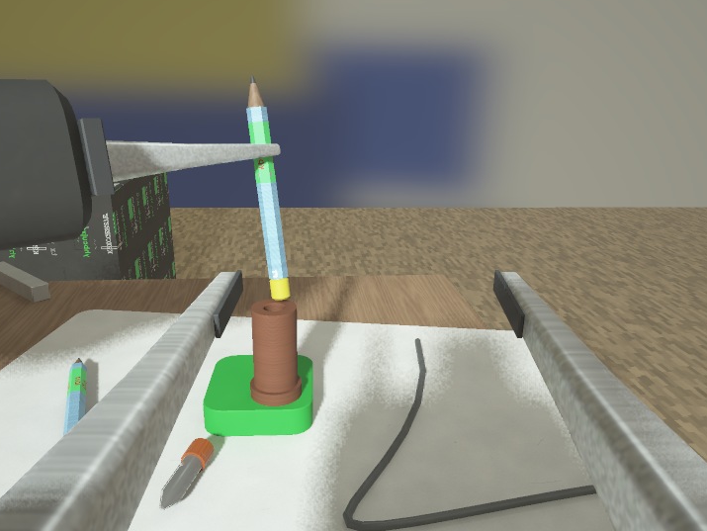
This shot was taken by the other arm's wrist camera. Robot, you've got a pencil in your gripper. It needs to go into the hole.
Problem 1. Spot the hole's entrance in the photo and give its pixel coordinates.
(274, 307)
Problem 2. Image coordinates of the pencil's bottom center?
(281, 298)
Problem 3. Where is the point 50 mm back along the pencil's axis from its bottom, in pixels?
(267, 194)
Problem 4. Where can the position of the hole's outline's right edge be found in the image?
(284, 306)
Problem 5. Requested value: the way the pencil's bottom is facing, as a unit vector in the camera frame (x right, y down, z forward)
[0.10, 0.97, 0.22]
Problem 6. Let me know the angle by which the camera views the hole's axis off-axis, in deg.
68 degrees
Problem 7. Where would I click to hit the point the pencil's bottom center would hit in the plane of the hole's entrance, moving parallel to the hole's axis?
(281, 304)
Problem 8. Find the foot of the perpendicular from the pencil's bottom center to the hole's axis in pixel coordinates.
(273, 300)
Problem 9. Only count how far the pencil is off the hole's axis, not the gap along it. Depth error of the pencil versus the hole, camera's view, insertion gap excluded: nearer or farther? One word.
farther
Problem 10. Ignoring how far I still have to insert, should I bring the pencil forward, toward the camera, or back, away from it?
I should bring it forward.
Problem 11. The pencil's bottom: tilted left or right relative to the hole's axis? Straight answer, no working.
right
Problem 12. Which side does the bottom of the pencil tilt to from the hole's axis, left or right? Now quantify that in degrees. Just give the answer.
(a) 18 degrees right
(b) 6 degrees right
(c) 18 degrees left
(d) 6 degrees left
b
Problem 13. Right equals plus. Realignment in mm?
-4 mm
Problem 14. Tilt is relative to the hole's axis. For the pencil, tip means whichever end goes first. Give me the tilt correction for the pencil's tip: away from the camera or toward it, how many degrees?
Away from the camera, 9°
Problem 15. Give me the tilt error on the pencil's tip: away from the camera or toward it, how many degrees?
Toward the camera, 9°
